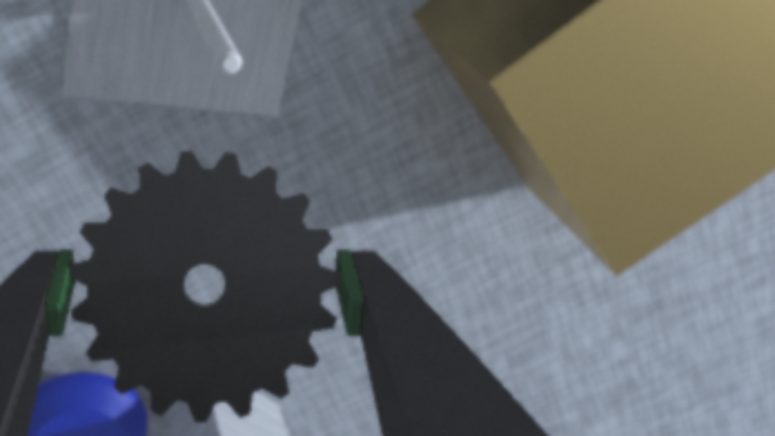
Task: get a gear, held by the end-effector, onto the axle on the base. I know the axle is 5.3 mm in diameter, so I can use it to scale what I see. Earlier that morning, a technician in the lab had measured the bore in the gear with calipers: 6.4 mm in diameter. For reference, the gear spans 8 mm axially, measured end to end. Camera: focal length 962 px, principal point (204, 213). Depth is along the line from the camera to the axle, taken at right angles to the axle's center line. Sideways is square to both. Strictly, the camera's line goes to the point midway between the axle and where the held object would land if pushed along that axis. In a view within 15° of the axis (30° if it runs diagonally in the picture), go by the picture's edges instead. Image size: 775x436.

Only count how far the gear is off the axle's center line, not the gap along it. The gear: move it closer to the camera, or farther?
Closer
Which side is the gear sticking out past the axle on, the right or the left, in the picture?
left
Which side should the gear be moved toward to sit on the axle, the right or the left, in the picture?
right
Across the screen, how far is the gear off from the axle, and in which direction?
20.1 mm to the left
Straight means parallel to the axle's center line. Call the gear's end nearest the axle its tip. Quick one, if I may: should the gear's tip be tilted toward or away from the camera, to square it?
Toward
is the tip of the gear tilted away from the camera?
yes
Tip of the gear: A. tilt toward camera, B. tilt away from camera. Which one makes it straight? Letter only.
A
